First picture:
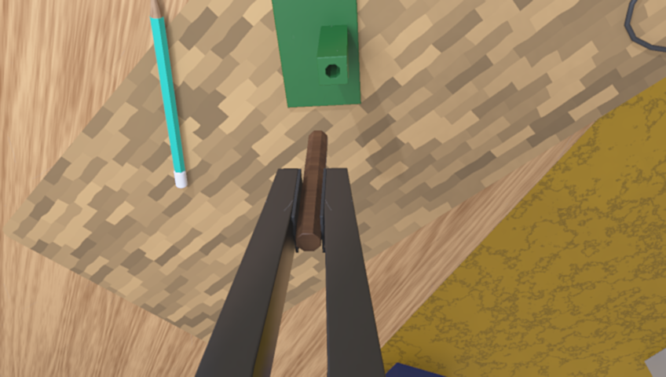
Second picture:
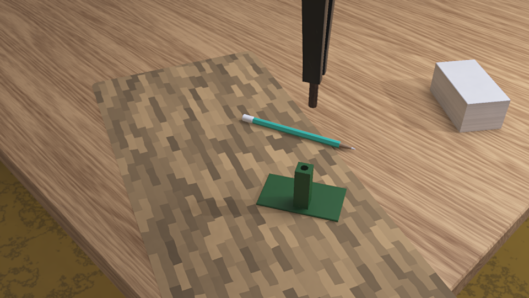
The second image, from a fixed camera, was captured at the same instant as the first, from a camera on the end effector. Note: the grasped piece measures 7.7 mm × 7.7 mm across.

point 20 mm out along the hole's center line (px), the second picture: (305, 152)
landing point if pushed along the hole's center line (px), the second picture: (308, 166)
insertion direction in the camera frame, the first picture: [0.02, -0.62, 0.79]
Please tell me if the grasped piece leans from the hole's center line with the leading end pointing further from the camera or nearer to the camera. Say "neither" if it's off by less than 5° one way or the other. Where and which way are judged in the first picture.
neither
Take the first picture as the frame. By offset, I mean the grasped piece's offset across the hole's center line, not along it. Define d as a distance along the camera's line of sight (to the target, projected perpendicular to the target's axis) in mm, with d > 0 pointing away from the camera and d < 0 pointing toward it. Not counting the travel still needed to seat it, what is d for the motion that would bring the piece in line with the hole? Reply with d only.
3.1
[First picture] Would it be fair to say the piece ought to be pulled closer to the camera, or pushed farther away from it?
pushed
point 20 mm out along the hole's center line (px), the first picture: (331, 87)
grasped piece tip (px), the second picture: (312, 105)
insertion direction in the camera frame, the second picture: [0.00, 0.78, 0.63]
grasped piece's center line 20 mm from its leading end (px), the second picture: (313, 87)
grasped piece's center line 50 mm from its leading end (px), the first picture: (310, 220)
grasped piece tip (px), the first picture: (318, 138)
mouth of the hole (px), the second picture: (304, 167)
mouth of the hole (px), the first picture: (332, 71)
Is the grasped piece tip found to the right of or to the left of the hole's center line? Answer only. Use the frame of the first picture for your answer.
left
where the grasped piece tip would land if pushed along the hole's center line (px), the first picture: (325, 65)
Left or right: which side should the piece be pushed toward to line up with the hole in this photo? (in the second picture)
left
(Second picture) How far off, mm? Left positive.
-4.3 mm
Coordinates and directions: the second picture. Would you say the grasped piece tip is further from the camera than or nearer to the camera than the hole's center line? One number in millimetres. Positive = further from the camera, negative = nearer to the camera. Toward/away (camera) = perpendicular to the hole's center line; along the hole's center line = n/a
2.8
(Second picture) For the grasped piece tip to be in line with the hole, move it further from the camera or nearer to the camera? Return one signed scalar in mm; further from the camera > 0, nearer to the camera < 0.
-2.8
